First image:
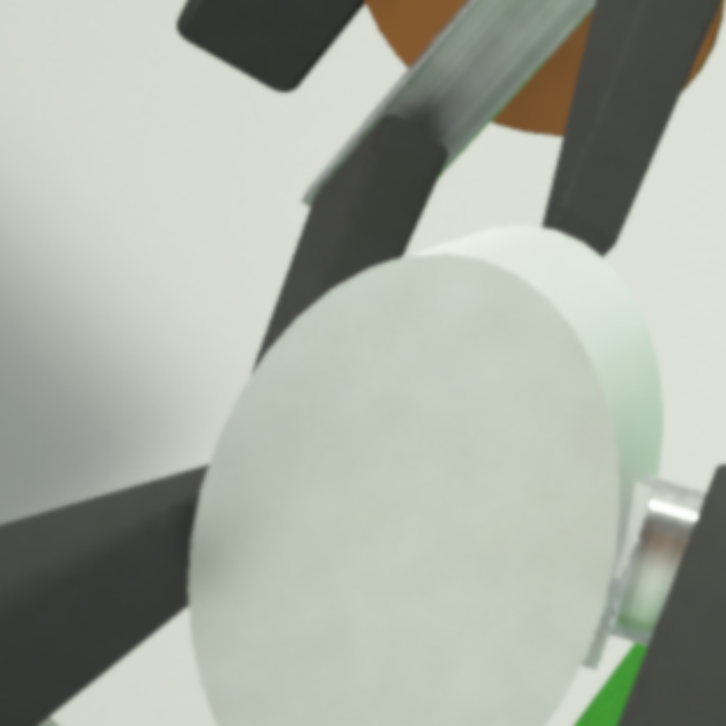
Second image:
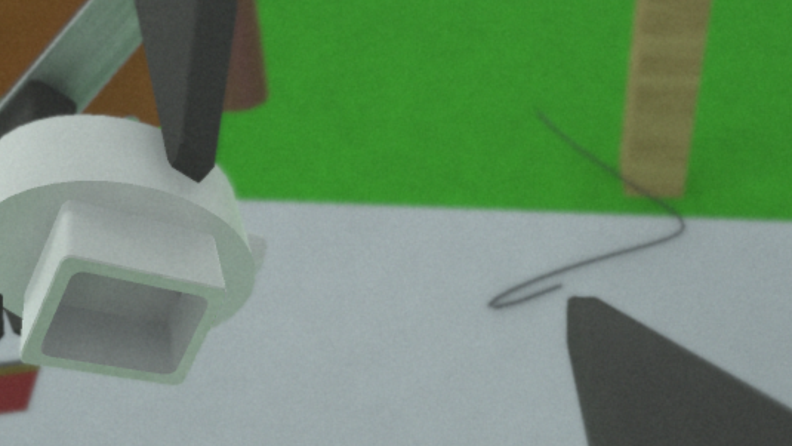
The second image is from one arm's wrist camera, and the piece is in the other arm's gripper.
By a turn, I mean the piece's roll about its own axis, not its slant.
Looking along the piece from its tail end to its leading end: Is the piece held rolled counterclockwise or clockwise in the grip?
clockwise
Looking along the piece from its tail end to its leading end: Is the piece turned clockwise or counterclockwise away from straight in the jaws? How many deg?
clockwise, 17°
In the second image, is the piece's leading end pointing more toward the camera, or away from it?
toward
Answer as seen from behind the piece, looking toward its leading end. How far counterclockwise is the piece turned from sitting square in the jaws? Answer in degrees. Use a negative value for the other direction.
-17
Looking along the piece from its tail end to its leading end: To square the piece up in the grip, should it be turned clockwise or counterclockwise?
counterclockwise
